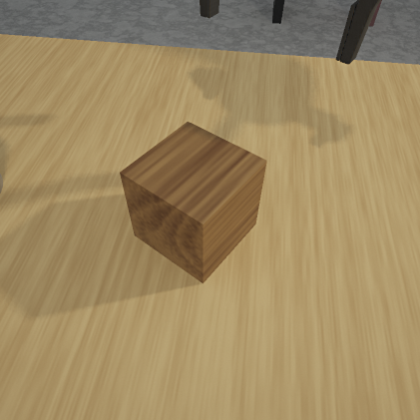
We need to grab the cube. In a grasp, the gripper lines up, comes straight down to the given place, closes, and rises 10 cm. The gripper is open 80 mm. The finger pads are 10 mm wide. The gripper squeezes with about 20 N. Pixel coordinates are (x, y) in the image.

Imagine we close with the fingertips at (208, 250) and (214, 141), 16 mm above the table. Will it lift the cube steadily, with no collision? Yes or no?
No
